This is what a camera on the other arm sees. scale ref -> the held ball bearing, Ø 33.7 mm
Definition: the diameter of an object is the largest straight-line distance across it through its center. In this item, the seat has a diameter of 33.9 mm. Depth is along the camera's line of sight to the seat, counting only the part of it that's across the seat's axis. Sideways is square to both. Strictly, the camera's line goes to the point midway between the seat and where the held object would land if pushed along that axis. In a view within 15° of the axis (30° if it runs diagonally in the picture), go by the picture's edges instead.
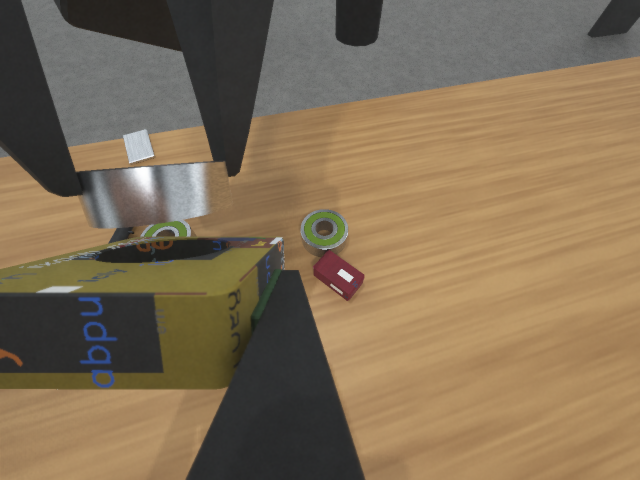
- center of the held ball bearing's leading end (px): (168,211)
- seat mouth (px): (168,247)
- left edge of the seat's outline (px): (95,254)
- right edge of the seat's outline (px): (228,242)
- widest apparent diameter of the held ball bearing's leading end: 146 px
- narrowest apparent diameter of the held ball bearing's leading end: 17 px
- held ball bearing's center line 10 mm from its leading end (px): (158,173)
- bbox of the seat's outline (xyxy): [94, 238, 229, 262]
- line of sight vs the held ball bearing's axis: 82°
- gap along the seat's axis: 11.0 mm
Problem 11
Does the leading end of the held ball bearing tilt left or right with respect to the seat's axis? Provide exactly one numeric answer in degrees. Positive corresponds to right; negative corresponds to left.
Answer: 7
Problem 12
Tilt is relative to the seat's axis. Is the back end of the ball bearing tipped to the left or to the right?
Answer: left
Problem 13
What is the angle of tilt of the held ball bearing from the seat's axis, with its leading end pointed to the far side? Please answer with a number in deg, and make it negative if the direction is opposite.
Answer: 4
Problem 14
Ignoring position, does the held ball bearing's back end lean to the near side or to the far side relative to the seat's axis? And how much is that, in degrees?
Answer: near side, 4°
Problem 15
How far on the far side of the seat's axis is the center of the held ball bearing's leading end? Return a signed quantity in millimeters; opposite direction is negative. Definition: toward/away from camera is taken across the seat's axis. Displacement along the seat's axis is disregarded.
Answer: -6.3
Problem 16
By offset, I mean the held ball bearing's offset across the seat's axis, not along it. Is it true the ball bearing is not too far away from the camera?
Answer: Yes
